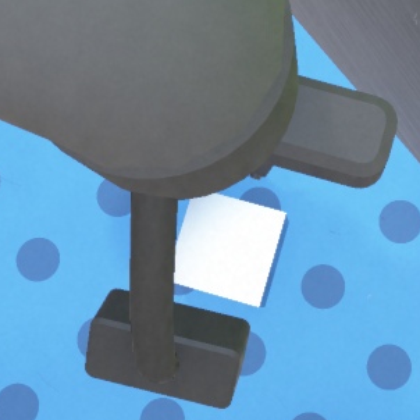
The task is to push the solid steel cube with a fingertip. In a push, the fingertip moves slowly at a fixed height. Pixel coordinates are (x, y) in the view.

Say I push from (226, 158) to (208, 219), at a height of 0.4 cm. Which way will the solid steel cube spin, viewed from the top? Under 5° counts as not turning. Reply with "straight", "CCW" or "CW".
CCW
